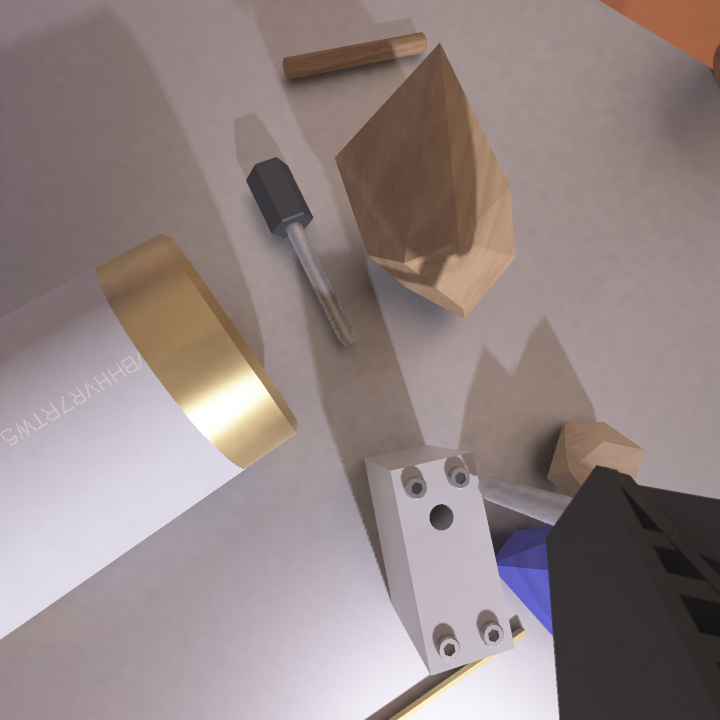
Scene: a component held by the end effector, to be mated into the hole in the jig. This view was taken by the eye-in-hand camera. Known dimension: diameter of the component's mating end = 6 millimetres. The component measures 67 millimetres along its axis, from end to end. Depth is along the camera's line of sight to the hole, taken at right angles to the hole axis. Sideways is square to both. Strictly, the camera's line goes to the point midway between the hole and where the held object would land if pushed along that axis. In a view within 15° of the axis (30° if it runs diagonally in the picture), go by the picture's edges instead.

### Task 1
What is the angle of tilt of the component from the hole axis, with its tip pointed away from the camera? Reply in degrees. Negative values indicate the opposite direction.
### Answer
-1.3

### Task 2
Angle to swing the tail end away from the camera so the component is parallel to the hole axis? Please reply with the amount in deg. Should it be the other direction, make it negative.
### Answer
-1.3

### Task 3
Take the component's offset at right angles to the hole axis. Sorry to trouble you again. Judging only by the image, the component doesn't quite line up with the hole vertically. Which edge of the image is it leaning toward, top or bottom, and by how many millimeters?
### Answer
Top, 11.7 mm

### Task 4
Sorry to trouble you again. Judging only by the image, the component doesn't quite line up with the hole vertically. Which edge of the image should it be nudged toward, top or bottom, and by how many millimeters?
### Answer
Bottom, 11.7 mm

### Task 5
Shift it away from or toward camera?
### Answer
Toward

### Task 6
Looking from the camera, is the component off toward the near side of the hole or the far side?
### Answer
Far side
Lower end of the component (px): x=484, y=486
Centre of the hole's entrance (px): x=441, y=517
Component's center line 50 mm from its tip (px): x=648, y=539
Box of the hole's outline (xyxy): [429, 504, 453, 530]
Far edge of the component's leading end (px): x=491, y=489
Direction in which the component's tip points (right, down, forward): [-0.19, 0.12, 0.97]
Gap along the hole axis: 2.5 mm
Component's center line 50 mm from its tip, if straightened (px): x=641, y=537
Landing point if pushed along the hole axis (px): x=480, y=485
